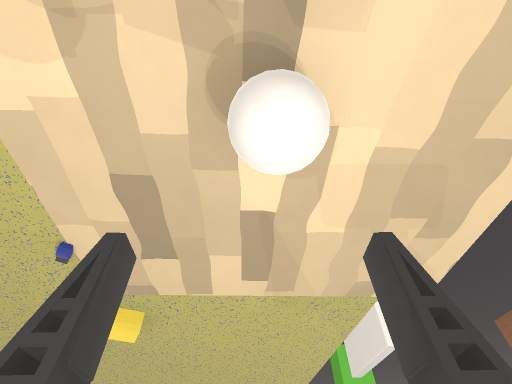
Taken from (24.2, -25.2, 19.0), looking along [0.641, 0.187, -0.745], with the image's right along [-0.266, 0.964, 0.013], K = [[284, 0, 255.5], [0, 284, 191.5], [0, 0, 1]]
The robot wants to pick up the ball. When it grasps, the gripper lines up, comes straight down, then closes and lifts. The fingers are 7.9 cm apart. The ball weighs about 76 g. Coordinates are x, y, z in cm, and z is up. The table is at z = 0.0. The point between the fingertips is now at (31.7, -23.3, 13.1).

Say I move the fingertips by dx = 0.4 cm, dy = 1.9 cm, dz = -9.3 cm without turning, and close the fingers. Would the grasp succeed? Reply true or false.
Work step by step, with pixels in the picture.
Open fingertips: (213, 129) and (344, 130)
Their height above the table: 3.8 cm
Way in: clear.
The fingers overlap it by 2.5 cm from their tips.
Width at the pads: 5.9 cm
Once gripped, the pads press on it about 10° from head-on.
Weight: about 76 g
Center of mass: (278, 124), 0.1 cm horizontally from the middle of where it's gripped
The pads can hold that.
Answer: true
